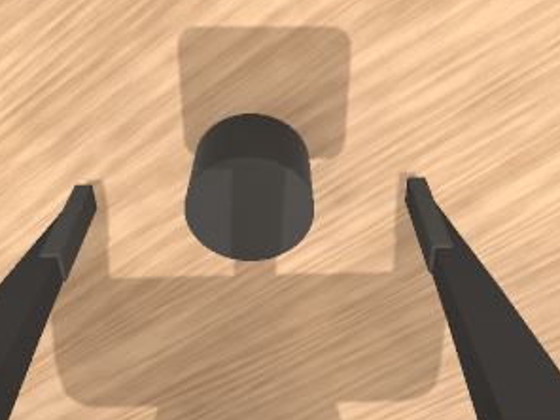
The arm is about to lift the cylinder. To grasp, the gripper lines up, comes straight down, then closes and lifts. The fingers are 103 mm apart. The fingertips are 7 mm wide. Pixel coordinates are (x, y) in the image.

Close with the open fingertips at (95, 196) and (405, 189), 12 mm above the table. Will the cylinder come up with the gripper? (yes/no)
yes
